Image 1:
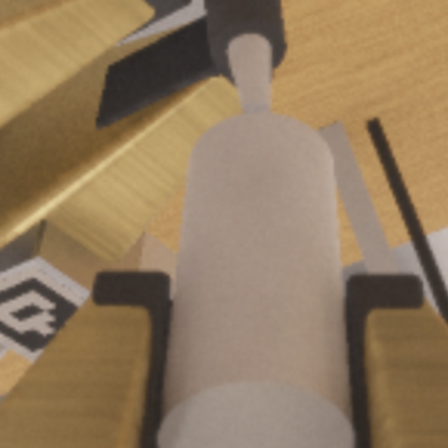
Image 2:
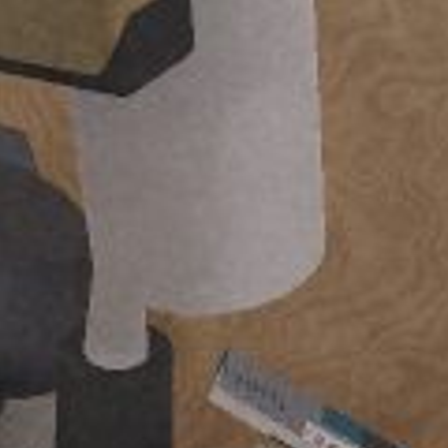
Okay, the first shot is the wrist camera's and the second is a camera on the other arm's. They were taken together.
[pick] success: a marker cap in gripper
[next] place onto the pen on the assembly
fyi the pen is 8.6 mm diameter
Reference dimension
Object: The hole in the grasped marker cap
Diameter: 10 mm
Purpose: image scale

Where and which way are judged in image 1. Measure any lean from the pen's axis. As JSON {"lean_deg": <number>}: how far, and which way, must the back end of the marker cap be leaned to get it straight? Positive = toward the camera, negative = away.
{"lean_deg": -5}

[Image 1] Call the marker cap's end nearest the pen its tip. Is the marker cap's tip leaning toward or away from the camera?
It's leaning away from the camera.

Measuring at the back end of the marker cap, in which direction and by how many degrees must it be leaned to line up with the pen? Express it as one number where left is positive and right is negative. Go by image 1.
-6°

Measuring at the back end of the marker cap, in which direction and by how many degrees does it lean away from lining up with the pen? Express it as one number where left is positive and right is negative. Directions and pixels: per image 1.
+6°

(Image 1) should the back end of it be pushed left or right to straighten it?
right

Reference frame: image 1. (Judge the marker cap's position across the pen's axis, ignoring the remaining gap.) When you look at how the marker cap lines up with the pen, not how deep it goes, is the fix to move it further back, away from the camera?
No

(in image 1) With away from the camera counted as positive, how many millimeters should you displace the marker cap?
-6 mm
